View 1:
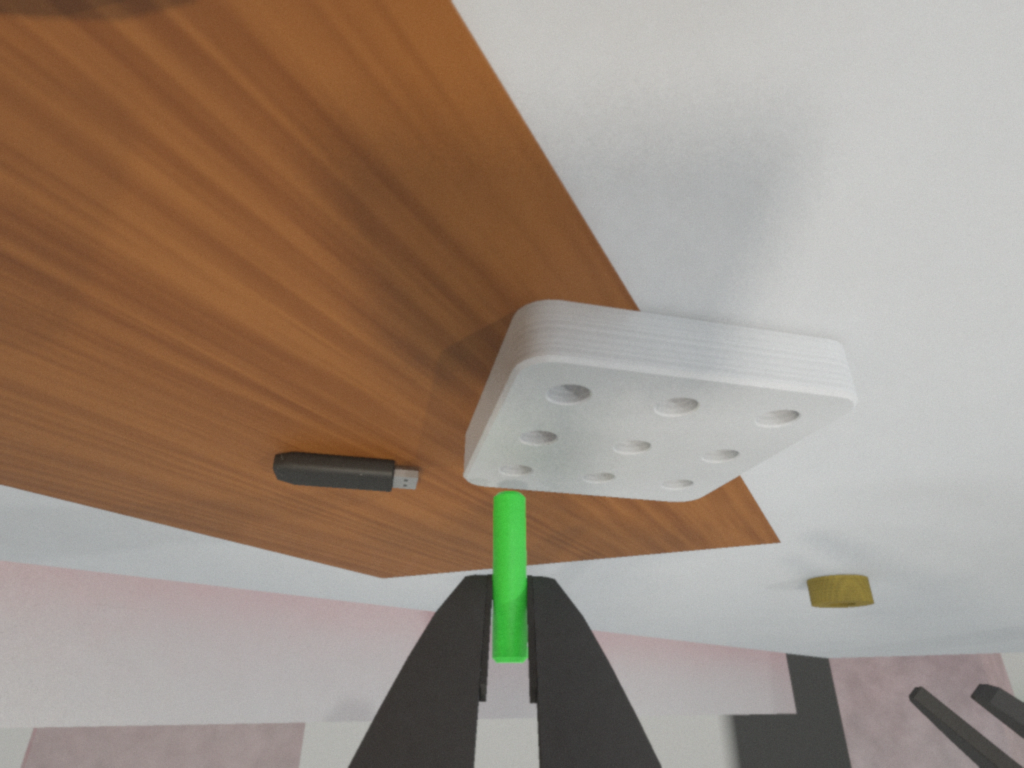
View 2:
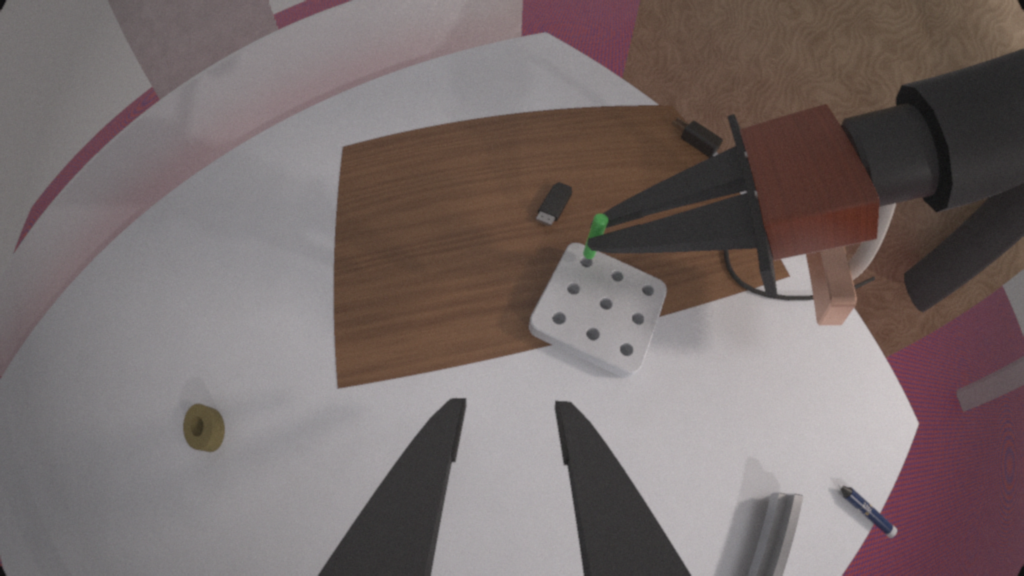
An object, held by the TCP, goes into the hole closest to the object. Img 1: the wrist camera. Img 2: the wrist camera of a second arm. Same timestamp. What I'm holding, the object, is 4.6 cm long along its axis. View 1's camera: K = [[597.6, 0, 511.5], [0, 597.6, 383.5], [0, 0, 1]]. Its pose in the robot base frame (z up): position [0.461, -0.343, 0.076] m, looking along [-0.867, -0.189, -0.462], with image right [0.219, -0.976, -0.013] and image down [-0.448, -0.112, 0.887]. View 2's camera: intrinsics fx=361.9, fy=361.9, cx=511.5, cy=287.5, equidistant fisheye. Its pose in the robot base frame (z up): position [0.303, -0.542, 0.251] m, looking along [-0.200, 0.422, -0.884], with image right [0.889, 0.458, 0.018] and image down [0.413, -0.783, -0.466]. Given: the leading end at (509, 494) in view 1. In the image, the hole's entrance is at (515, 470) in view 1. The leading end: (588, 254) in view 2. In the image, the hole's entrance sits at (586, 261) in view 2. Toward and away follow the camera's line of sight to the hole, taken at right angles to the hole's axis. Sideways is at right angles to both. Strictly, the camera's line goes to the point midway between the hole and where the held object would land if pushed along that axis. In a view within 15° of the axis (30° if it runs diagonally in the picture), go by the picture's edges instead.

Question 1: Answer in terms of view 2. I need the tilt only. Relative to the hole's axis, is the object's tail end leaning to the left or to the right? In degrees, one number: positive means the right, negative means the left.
0

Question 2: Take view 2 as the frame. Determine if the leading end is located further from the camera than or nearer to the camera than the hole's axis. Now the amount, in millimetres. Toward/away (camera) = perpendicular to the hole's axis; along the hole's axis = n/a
further, 1.9 mm

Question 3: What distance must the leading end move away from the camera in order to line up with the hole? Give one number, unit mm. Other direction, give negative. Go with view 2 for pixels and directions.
-1.9

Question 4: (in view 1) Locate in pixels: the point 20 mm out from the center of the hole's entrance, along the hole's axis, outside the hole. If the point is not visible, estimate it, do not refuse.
(515, 536)

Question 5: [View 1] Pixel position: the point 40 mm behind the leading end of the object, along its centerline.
(509, 638)

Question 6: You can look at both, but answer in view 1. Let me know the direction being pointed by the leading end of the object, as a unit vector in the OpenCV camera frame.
[0.00, -0.89, 0.46]

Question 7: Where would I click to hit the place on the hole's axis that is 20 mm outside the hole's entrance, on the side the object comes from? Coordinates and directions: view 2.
(591, 247)

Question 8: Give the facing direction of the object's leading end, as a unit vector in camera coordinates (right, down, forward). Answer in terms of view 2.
[-0.01, 0.45, 0.89]

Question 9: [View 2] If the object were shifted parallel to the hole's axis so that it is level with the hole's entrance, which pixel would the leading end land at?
(586, 259)

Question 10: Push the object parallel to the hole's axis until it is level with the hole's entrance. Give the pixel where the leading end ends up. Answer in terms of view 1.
(509, 470)
